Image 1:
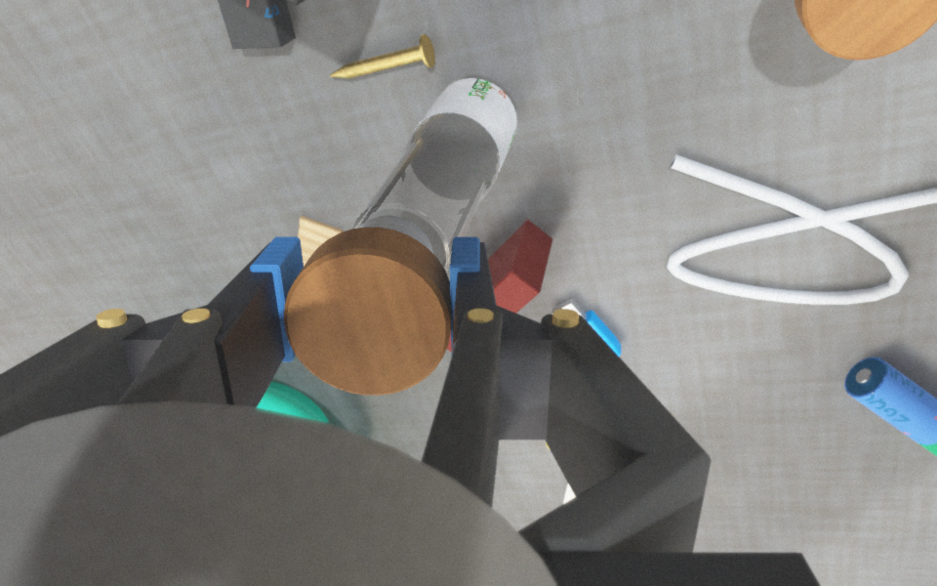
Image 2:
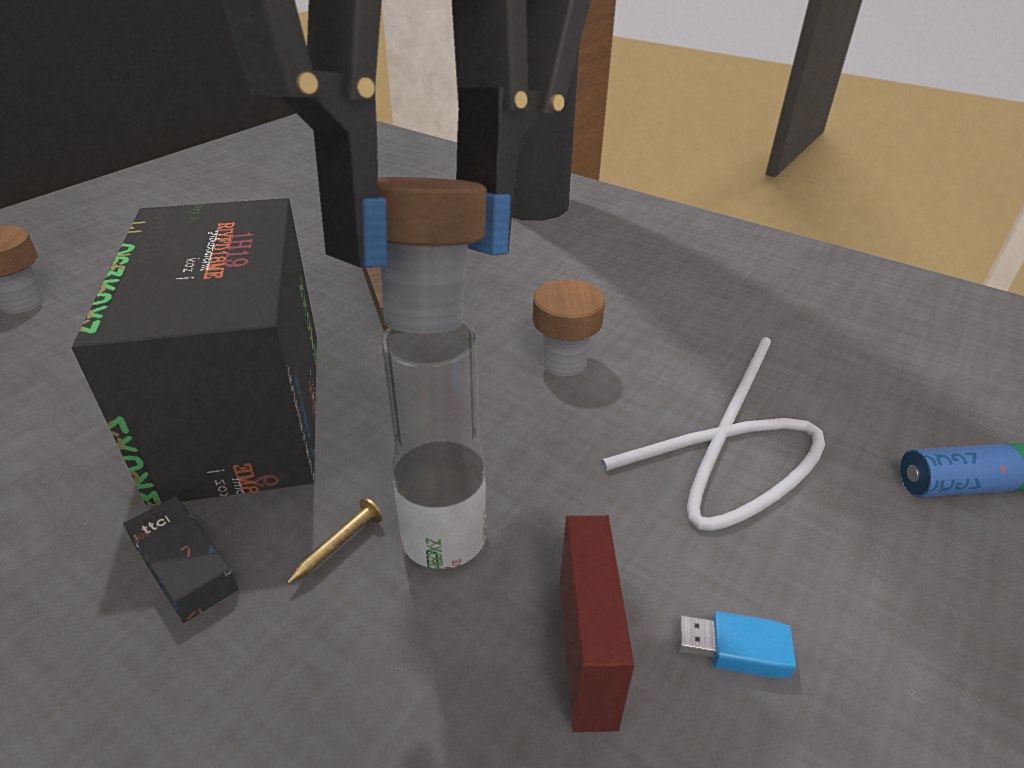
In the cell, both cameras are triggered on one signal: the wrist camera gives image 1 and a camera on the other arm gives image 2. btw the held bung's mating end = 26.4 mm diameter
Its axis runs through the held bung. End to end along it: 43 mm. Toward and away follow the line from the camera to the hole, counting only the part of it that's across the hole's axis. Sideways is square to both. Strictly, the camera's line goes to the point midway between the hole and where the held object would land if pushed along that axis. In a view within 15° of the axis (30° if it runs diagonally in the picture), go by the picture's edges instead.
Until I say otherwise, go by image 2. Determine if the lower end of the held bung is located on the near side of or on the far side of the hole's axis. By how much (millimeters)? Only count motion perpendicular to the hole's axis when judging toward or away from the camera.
0.7 mm to the far side
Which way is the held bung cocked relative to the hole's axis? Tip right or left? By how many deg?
4.6 degrees left
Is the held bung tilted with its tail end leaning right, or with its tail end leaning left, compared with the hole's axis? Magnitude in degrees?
4.6 degrees right
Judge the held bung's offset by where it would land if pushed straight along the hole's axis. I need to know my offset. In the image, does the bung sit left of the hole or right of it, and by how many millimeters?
Left of it, 1.5 mm
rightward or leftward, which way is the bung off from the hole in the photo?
leftward
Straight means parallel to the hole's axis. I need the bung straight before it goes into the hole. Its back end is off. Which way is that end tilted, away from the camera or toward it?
Away from the camera.
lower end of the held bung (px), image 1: (390, 256)
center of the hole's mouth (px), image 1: (400, 249)
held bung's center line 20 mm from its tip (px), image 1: (381, 285)
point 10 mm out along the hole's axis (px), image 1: (389, 269)
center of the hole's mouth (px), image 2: (429, 337)
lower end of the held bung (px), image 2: (423, 322)
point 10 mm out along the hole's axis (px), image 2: (427, 311)
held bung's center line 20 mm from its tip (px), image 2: (423, 259)
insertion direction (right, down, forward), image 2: [-0.01, 0.78, 0.62]
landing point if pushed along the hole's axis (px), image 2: (424, 336)
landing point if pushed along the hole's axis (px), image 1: (397, 245)
